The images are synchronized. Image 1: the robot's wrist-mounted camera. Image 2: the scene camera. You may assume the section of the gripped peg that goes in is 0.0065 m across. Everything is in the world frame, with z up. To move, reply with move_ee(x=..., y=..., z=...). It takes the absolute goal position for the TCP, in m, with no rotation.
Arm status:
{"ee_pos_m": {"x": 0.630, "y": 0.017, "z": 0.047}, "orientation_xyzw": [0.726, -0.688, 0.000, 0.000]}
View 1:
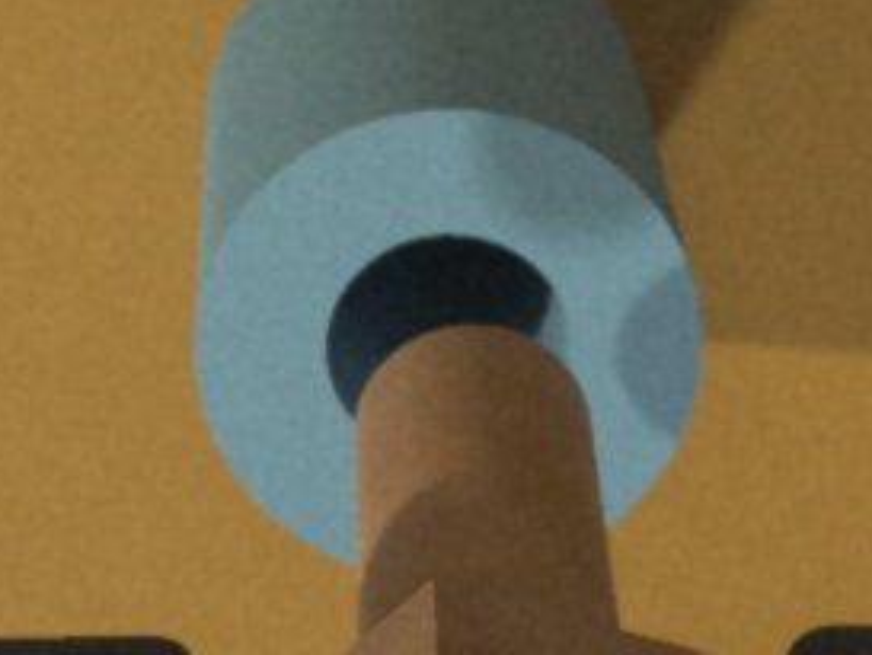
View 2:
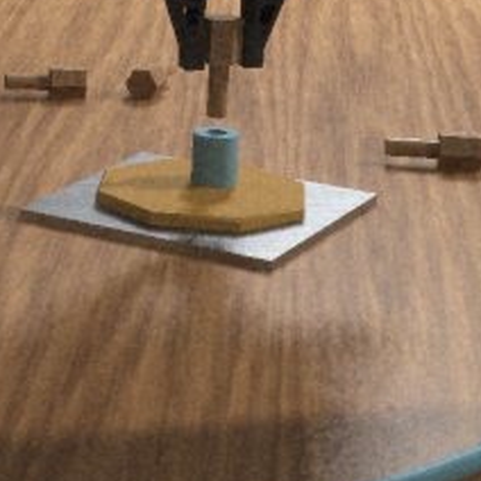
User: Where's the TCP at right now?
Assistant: {"x": 0.630, "y": 0.017, "z": 0.047}
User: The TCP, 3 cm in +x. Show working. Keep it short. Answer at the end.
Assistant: Now at {"x": 0.630, "y": 0.017, "z": 0.047}
Move by {"x": 0.030, "y": 0.000, "z": 0.000}
x: 0.630 + 0.030 = 0.660
y: 0.017 + 0.000 = 0.017
z: 0.047 + 0.000 = 0.047
Answer: move_ee(x=0.660, y=0.017, z=0.047)
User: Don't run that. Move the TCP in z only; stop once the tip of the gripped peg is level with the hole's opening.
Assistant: move_ee(x=0.630, y=0.017, z=0.042)
